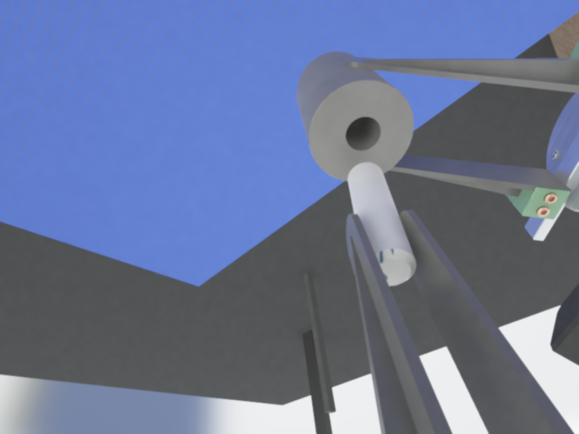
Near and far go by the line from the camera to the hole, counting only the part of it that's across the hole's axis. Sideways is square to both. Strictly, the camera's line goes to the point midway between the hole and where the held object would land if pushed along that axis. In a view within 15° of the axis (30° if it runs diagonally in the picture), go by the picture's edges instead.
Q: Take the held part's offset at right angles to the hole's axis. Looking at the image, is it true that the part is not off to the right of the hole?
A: Yes
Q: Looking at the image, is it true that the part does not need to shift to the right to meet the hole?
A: No
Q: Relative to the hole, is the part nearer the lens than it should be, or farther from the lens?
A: Farther
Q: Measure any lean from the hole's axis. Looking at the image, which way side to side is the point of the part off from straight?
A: Right
